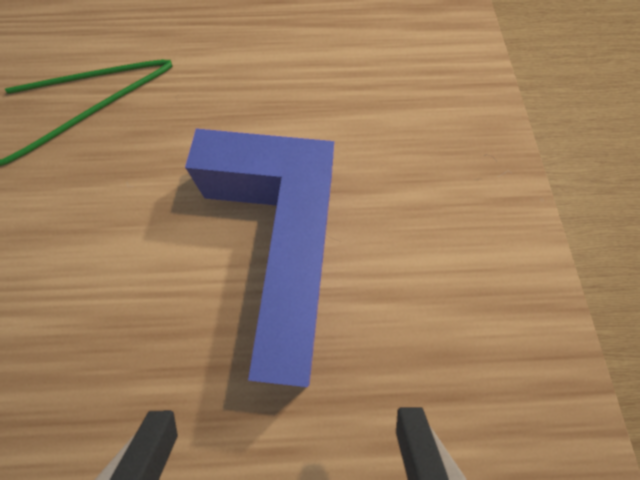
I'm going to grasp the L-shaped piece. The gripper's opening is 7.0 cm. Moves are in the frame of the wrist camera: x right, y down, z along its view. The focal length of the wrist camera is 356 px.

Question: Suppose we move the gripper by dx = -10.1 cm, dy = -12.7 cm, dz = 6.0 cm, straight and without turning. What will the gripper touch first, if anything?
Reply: Nothing

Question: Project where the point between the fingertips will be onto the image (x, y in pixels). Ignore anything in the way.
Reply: (89, 99)

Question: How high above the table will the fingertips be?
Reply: 5.3 cm
